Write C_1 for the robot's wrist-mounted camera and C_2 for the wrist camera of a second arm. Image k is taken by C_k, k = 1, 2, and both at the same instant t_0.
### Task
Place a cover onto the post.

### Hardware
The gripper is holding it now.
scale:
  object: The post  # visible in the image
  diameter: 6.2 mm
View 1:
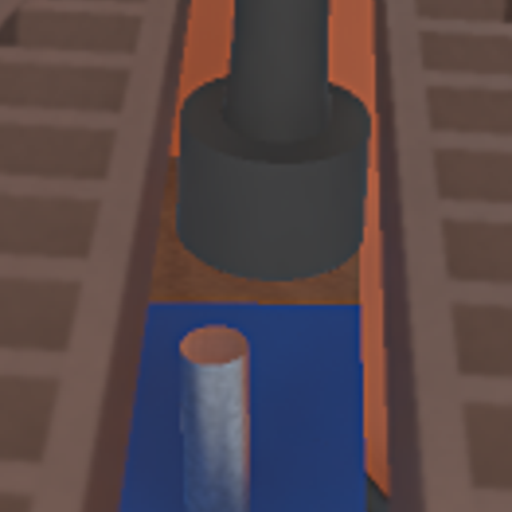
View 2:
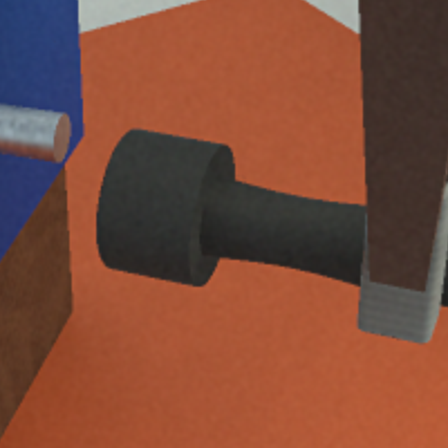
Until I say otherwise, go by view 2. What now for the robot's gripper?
Tilt the cover's tail end 3 degrees further from the camera, pivoting on its leading end. Shift the cover 6 mm toward the top of the picture and 2 mm further from the camera. Then guide it straight on.
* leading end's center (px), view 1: (269, 230)
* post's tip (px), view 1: (214, 345)
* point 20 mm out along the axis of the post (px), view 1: (209, 148)
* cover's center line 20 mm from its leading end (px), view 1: (280, 32)
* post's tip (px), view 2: (61, 138)
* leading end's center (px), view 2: (122, 198)
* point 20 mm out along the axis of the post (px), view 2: (216, 162)
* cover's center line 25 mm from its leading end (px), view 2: (320, 237)
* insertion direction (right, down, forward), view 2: [-0.97, -0.17, 0.20]
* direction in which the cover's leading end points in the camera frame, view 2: [-0.95, -0.19, 0.25]
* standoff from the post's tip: 9 mm
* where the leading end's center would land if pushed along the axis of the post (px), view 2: (49, 186)
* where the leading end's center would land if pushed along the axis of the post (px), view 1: (271, 320)

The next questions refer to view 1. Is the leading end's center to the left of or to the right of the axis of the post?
right

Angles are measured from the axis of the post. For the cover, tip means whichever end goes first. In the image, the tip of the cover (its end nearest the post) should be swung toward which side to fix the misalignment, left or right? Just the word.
right
